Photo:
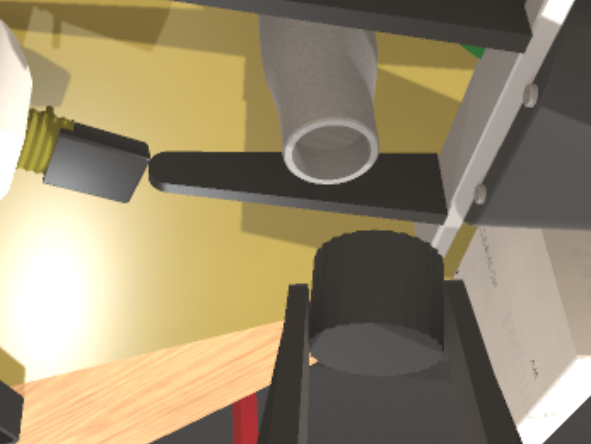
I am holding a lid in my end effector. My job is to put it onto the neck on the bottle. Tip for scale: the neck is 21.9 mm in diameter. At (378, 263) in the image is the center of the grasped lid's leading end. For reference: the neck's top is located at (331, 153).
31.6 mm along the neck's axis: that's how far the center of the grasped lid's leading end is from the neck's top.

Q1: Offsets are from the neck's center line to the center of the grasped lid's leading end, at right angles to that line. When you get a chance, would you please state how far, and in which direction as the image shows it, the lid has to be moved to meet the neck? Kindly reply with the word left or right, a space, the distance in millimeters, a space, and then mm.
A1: left 7 mm

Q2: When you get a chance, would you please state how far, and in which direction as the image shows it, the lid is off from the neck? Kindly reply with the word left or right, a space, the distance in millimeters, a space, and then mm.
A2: right 7 mm

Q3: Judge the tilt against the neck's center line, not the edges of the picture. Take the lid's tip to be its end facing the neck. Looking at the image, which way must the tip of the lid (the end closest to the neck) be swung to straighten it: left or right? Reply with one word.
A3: left

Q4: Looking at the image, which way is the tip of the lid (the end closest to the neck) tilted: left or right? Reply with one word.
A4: right

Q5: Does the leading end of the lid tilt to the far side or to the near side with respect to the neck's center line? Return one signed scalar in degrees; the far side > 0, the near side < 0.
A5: -4

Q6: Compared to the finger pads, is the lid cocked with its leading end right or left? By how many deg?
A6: right, 5°
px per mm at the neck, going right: 4.4
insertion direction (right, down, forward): [-0.11, -0.86, 0.49]
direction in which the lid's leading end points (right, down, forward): [0.05, -0.90, 0.42]
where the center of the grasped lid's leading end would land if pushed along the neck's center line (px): (361, 147)
